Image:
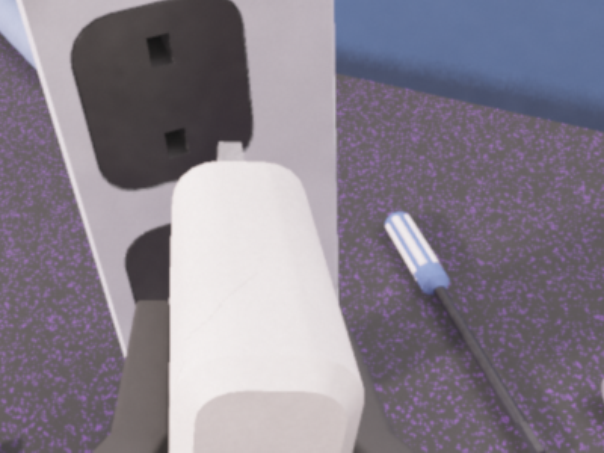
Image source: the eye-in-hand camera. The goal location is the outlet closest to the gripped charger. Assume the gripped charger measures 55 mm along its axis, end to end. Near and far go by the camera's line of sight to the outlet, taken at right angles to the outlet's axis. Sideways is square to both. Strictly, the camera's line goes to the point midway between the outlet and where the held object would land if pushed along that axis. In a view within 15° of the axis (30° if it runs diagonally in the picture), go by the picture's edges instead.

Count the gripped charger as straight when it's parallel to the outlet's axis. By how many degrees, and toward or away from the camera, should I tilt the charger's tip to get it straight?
8 degrees, toward the camera.

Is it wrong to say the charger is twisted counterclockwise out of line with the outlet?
Yes

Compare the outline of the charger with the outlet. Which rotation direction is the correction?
Counterclockwise

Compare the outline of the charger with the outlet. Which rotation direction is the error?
Clockwise

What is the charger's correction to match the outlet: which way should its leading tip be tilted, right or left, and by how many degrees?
Left, 12 degrees

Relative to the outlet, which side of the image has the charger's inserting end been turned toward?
Right

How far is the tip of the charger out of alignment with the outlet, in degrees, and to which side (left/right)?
12 degrees, right

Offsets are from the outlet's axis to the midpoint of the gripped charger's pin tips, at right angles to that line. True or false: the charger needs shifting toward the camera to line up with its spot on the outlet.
True

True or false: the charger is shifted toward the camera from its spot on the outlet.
False

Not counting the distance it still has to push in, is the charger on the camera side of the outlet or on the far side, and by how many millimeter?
On the far side, 16.1 mm.

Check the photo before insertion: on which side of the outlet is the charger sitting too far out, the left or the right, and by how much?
The right, 1.0 mm
